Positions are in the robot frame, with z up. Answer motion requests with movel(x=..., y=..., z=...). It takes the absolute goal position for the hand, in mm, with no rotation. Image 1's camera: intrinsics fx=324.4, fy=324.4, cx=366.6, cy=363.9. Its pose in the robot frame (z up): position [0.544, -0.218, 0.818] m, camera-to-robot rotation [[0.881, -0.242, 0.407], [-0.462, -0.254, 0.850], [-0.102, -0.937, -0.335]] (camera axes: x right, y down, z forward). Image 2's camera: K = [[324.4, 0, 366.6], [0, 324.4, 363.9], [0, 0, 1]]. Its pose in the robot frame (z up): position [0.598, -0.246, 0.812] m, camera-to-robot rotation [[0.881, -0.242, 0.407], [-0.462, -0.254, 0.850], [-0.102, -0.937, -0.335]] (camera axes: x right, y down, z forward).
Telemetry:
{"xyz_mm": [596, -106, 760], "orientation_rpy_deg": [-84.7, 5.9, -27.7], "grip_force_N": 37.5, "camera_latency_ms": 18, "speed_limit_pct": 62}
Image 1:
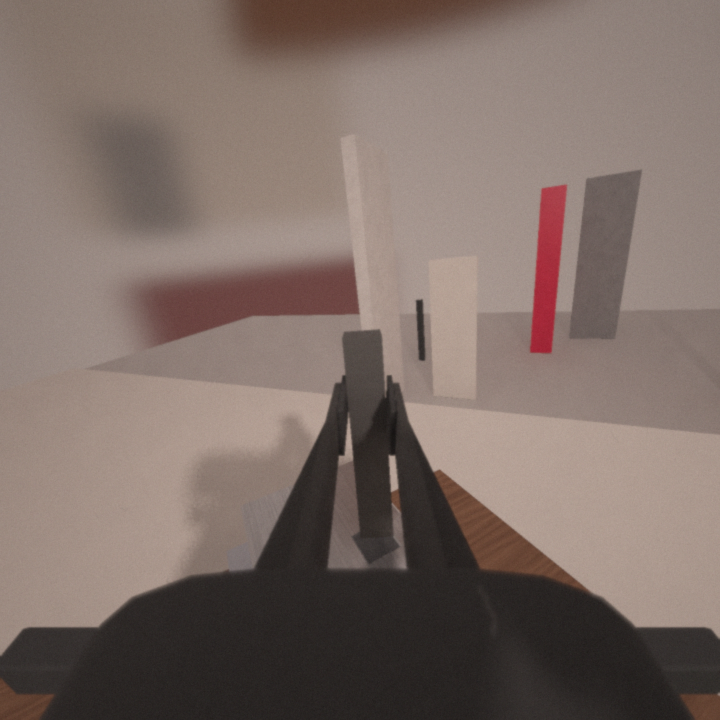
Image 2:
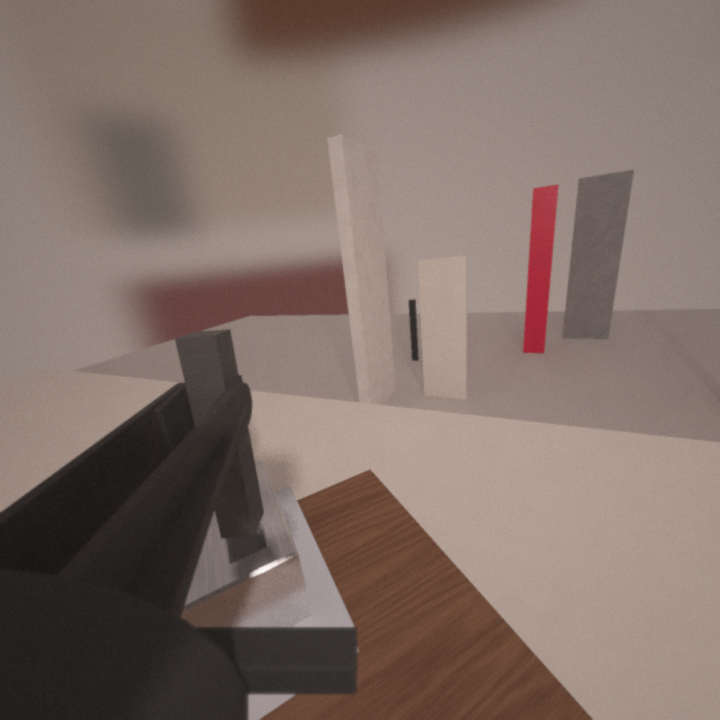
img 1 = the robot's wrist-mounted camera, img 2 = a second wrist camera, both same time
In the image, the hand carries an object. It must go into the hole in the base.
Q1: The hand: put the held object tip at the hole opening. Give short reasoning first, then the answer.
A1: Now at [596, -106, 760]
Move by [-1, 0, -9]
x: 596 - 1 = 595
y: -106 + 0 = -106
z: 760 - 9 = 751
=> movel(x=595, y=-106, z=751)

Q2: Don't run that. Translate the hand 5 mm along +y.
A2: movel(x=596, y=-101, z=760)
